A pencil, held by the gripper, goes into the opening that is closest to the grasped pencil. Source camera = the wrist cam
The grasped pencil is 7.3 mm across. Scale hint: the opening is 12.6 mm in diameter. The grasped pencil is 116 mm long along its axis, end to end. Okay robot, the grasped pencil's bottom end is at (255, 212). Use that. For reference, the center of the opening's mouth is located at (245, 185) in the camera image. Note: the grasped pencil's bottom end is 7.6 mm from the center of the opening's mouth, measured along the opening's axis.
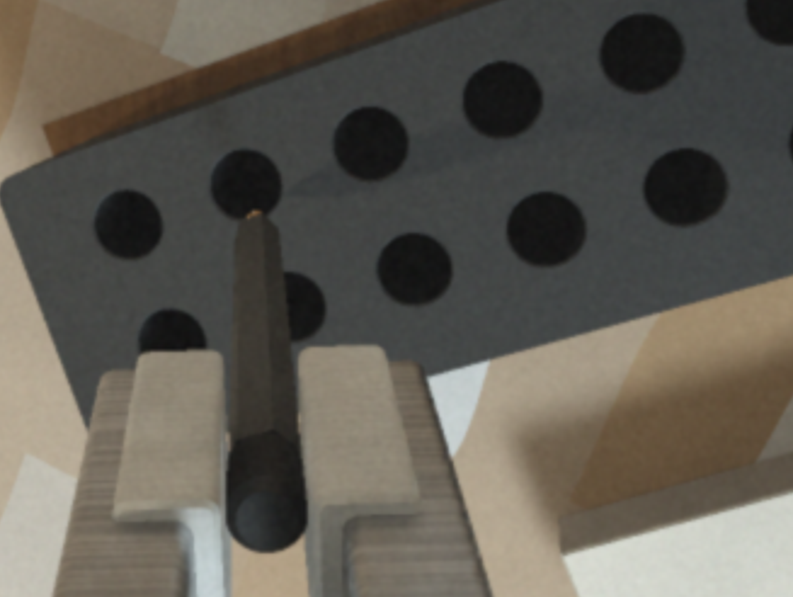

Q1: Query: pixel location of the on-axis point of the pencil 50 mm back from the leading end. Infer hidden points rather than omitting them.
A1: (259, 298)

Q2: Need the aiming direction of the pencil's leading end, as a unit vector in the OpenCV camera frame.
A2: [0.04, -0.23, 0.97]

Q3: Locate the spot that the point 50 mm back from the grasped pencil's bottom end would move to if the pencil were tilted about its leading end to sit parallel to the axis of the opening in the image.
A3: (184, 284)

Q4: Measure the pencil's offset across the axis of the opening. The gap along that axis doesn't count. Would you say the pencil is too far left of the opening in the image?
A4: No

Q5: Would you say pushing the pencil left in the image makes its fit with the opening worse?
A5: No

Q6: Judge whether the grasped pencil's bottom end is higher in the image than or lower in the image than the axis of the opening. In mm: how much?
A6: lower, 3 mm

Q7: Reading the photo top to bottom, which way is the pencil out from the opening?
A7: Toward the bottom

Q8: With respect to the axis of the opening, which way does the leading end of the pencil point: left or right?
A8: left

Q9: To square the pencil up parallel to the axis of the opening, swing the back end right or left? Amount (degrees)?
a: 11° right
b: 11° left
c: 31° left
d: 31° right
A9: b

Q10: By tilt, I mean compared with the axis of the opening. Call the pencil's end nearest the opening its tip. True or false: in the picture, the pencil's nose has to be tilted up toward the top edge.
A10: False
